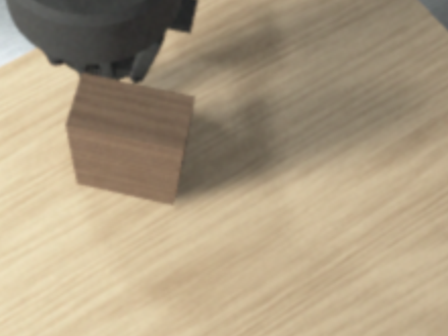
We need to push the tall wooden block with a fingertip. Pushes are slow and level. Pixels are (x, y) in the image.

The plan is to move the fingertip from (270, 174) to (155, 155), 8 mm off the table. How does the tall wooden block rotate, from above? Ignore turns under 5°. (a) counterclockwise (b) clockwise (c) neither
a
